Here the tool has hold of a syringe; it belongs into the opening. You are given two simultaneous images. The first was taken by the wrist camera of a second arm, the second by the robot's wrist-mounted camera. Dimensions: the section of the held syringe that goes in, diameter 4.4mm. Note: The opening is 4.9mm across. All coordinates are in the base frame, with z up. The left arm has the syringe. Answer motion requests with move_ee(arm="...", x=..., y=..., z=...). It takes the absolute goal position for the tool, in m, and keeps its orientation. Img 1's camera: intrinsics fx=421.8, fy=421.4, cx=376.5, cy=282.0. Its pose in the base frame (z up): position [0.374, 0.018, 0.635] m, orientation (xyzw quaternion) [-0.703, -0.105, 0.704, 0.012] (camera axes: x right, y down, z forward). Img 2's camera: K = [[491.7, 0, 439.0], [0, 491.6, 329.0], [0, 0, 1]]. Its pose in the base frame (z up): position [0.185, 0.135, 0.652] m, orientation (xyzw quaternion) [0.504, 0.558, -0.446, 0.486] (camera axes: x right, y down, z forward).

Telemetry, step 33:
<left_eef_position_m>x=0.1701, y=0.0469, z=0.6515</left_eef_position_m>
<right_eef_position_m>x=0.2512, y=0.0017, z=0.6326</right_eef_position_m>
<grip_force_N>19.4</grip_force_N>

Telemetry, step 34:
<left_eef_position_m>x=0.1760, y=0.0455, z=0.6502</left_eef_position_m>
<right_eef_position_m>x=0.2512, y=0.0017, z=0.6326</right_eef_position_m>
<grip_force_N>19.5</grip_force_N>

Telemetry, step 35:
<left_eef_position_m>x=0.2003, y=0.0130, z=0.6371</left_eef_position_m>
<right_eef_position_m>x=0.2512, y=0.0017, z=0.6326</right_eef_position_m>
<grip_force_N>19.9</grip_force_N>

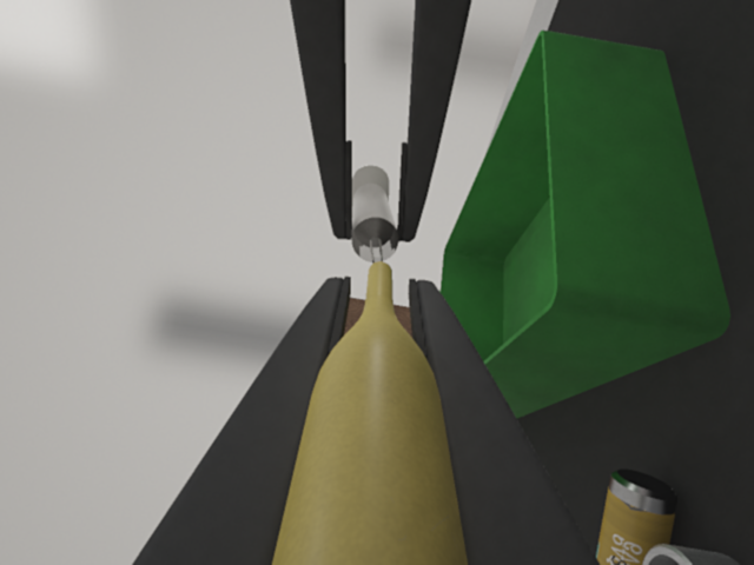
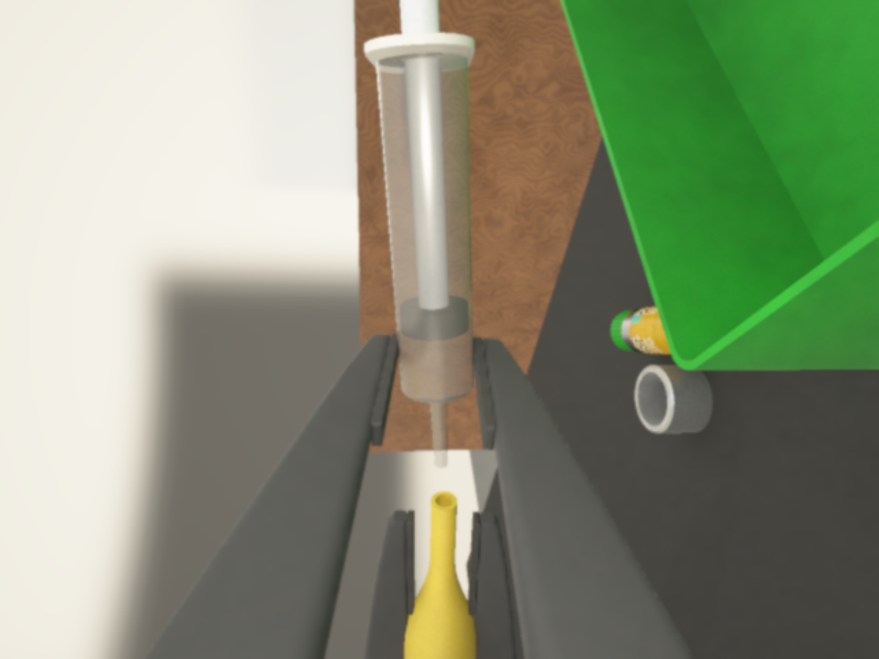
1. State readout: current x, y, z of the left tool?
x=0.2003, y=0.0130, z=0.6371
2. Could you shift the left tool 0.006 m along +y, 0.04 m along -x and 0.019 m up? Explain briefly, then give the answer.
Now at x=0.2003, y=0.0130, z=0.6371
Move by x=-0.0400, y=0.0060, z=0.0190
x: 0.2003 - 0.0400 = 0.1603
y: 0.0130 + 0.0060 = 0.0190
z: 0.6371 + 0.0190 = 0.6561
=> move_ee(arm="left", x=0.1603, y=0.0190, z=0.6561)
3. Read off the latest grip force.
19.9 N
